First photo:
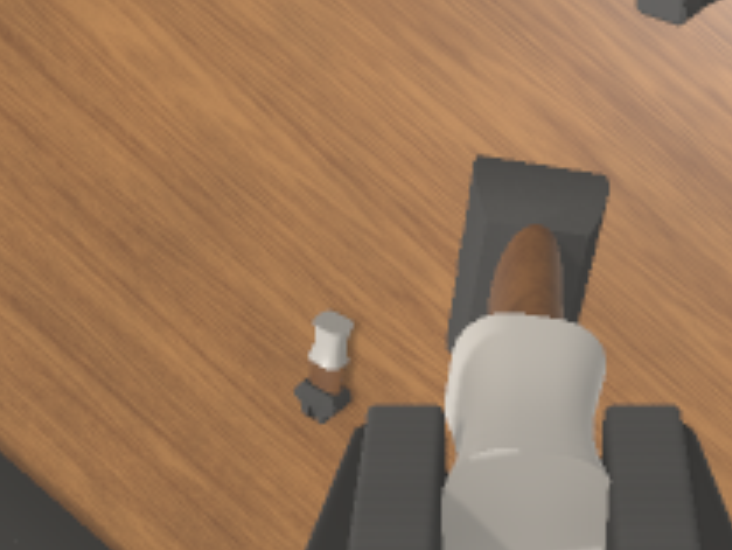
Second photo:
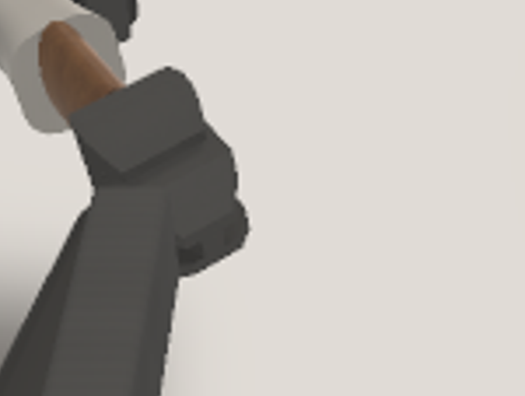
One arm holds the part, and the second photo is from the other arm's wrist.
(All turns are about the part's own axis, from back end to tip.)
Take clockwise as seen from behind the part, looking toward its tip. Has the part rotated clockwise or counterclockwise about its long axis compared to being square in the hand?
clockwise
